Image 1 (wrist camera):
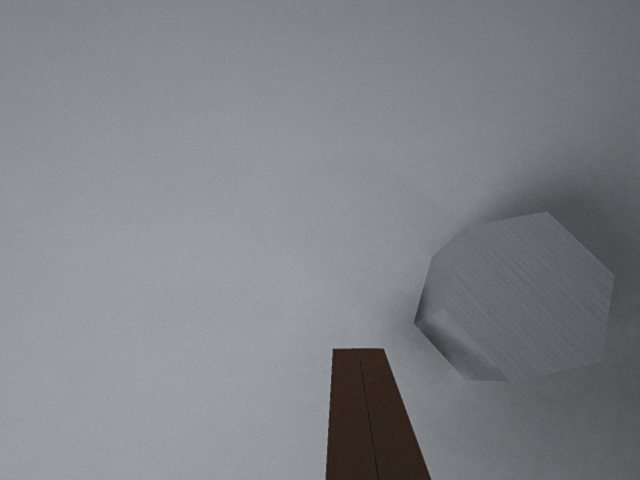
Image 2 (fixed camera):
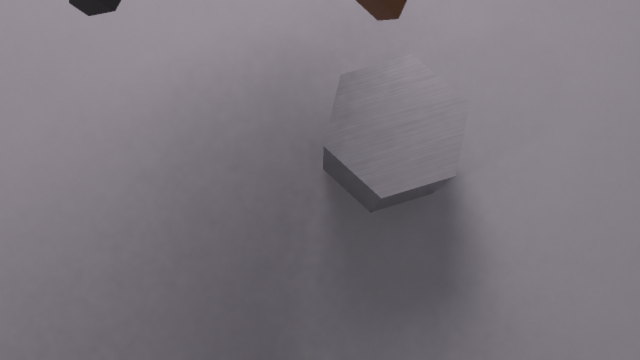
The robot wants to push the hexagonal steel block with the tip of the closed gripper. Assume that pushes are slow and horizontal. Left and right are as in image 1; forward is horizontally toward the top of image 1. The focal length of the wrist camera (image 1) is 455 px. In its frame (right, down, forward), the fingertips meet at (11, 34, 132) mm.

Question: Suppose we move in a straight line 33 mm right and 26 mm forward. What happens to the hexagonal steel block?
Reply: It slides, and turns clockwise by about 25° (seen from above).
